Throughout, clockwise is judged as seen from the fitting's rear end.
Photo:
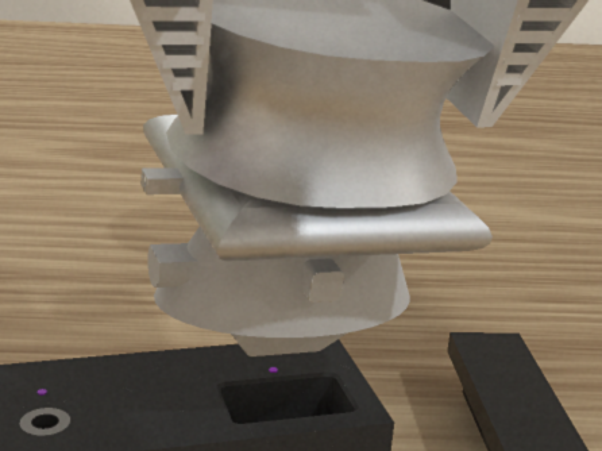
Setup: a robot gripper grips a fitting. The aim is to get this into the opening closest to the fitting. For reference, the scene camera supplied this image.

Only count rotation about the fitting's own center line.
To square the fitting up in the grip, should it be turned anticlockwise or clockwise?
Clockwise
